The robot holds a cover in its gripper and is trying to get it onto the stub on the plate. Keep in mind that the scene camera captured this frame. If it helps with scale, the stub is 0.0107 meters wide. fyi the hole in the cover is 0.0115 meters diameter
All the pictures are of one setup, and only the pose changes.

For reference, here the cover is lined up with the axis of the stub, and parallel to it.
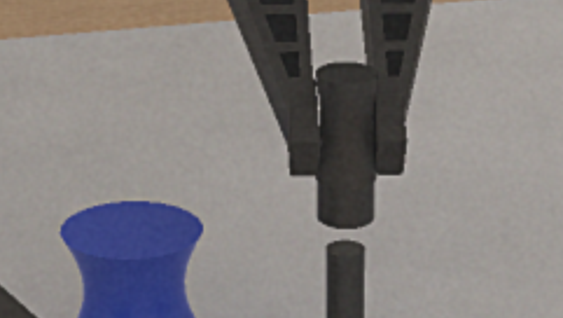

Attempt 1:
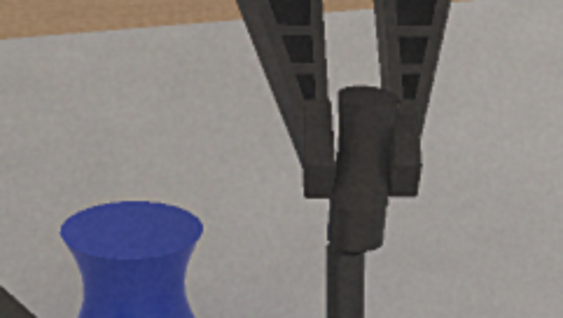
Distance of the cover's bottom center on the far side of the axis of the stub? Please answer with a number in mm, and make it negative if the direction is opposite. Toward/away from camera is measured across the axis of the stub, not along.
-0.6
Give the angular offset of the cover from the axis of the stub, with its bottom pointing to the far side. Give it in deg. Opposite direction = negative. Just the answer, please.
-1
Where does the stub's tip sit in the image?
(345, 248)

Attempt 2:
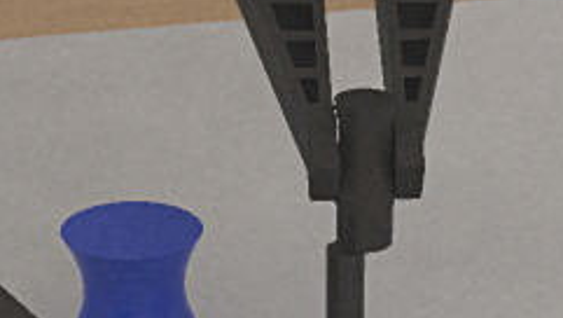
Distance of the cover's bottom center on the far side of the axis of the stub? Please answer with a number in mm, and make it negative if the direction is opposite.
+3.7
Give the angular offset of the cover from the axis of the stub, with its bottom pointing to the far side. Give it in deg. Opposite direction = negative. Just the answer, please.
0
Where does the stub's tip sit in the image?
(345, 248)
